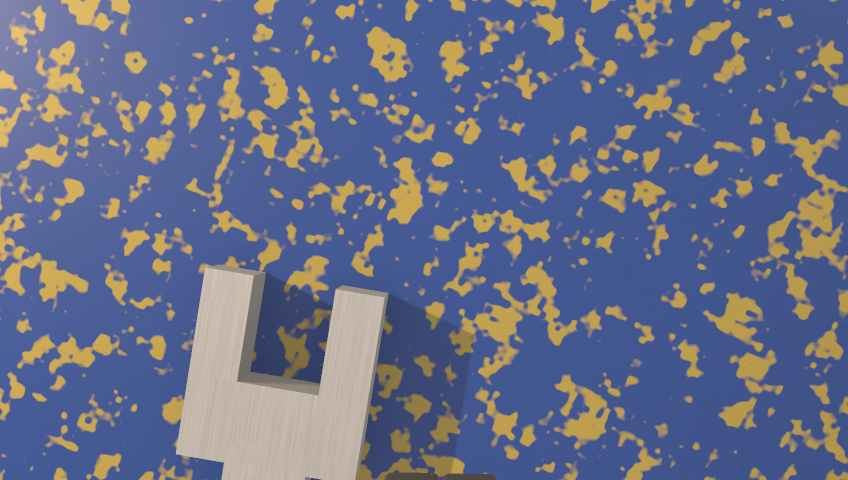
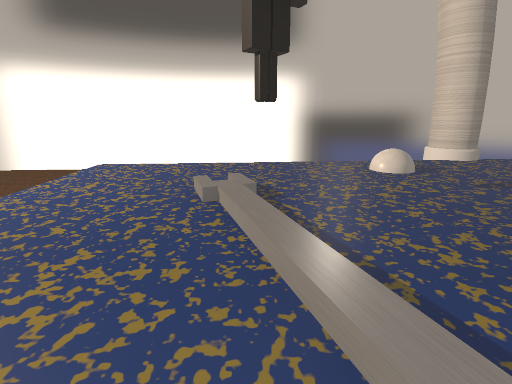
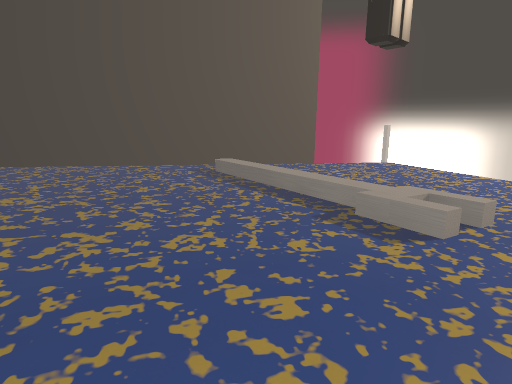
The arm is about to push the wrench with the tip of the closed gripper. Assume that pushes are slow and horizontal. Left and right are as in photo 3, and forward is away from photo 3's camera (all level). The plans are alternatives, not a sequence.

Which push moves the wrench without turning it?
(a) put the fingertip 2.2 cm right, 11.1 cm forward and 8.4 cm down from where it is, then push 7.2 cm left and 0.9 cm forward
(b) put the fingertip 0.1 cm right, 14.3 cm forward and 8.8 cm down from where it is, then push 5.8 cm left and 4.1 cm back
(a)

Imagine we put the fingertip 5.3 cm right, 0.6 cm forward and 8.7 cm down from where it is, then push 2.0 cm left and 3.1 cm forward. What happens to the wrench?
It slides along with almost no turn.

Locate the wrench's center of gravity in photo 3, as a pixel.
(307, 182)
